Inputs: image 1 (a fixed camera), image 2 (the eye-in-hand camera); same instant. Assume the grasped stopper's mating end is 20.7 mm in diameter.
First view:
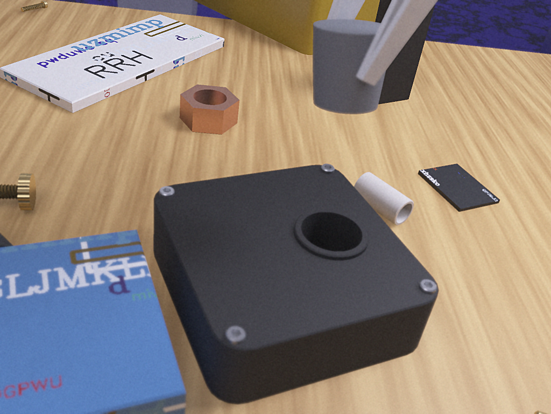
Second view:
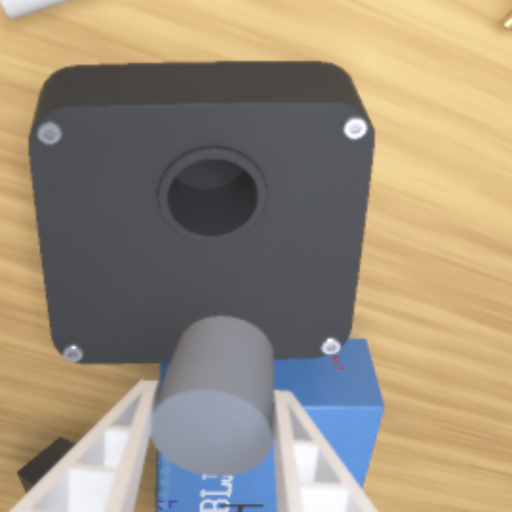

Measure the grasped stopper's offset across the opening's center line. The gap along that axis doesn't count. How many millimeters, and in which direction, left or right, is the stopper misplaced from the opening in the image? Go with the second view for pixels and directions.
0.7 mm, left
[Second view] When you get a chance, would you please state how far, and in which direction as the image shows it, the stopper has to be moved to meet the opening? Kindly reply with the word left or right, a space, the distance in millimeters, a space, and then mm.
right 0.7 mm
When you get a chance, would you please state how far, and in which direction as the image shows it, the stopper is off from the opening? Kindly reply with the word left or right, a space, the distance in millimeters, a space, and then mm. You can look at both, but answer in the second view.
left 0.7 mm
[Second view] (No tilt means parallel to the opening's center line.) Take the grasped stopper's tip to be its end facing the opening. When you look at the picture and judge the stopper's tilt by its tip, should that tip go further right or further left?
The tip should go further left.
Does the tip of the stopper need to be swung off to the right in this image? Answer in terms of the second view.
No.
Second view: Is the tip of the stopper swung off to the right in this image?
Yes.
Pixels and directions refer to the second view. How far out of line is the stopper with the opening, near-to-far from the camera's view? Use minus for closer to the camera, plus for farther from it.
+5.3 mm
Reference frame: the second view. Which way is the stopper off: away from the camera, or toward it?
away
